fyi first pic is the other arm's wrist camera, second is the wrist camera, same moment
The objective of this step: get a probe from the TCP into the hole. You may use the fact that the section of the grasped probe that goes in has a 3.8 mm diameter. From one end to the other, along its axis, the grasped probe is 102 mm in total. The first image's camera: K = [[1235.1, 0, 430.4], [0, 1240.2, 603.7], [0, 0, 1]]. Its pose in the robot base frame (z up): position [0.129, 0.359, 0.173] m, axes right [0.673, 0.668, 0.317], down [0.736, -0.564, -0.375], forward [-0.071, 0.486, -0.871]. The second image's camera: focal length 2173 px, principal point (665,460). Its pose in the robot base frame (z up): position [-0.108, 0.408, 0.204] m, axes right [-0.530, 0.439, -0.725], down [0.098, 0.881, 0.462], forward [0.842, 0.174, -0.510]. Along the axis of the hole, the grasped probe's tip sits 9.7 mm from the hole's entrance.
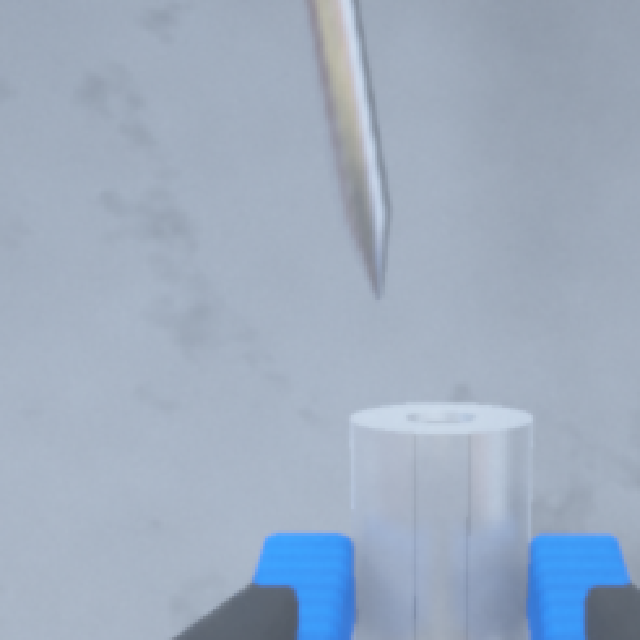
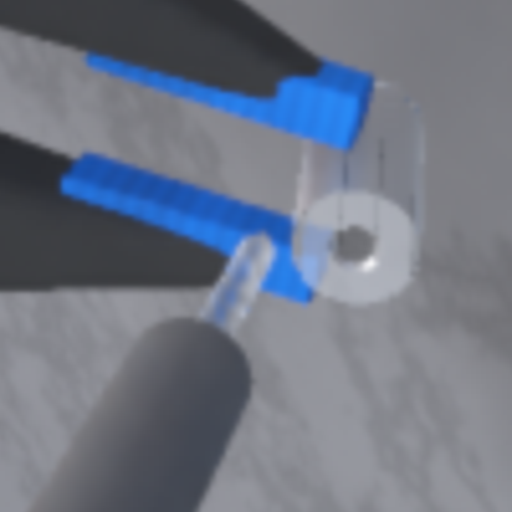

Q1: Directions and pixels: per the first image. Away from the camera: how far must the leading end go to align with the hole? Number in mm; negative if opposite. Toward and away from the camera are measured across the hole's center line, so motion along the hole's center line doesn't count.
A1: 10.2
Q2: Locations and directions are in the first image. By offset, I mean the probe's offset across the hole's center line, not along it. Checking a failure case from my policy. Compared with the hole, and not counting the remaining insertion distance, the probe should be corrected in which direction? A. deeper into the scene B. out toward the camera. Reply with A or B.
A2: A
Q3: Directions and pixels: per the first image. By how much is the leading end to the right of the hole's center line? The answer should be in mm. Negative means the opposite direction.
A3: -4.5
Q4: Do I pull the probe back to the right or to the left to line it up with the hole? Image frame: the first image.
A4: right
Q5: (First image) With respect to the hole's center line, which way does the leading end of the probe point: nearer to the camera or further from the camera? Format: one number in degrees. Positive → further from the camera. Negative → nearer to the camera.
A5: 7.0
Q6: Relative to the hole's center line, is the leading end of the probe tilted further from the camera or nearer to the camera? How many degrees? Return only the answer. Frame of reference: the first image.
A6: further, 7.0 deg
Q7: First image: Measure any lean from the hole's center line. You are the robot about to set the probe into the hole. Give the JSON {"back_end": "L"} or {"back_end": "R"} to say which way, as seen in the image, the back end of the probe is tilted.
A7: {"back_end": "L"}
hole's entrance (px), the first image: (441,417)
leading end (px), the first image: (378,299)
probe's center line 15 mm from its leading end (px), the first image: (337,58)
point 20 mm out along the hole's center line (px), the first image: (442,142)
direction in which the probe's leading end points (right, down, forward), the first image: [0.15, 0.89, 0.42]
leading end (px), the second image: (265,235)
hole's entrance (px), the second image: (355,248)
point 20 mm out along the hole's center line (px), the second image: (347,341)
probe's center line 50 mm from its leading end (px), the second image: (165,419)
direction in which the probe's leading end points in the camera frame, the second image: [0.00, -0.41, 0.91]
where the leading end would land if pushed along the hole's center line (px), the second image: (272,193)
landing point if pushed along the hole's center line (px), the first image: (380,441)
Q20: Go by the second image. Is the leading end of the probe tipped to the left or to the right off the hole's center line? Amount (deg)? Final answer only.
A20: right, 6.2 deg
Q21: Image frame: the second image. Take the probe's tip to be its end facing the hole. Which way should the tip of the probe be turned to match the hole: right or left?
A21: Left
